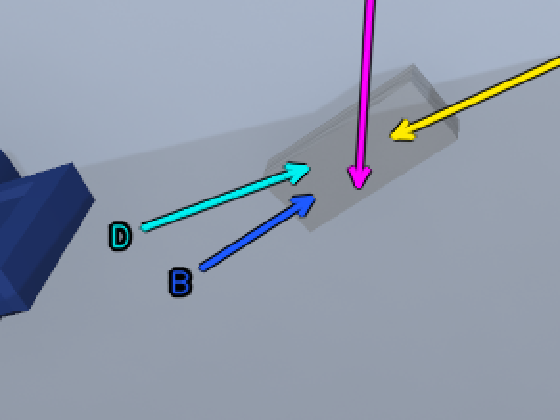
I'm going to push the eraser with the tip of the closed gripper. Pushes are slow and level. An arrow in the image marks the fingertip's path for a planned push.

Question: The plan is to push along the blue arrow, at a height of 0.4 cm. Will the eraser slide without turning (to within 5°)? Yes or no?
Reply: Yes
